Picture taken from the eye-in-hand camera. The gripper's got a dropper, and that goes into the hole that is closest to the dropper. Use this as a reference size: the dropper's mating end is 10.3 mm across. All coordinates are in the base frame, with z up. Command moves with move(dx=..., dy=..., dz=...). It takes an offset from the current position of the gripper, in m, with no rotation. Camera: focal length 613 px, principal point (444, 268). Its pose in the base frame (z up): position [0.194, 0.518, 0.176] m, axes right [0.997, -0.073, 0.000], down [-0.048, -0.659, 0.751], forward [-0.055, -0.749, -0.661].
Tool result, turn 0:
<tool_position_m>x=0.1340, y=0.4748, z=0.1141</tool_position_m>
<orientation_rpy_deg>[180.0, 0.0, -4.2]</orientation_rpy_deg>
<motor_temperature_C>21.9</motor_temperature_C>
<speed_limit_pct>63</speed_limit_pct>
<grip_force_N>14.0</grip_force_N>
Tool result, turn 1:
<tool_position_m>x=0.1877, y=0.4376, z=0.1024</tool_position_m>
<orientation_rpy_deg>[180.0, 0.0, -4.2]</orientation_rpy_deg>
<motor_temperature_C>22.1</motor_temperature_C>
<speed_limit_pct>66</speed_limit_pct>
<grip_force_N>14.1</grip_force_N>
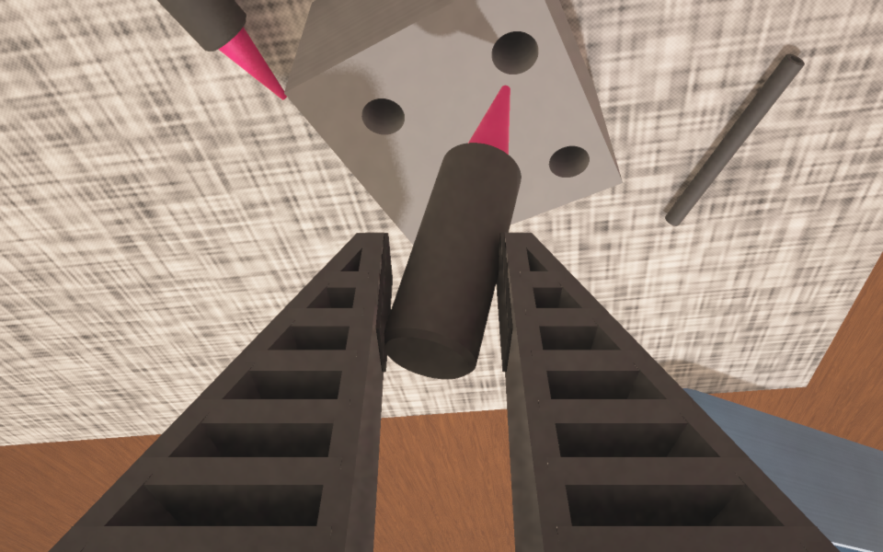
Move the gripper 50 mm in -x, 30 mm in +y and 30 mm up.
move(dx=-0.0500, dy=0.0300, dz=0.0300)
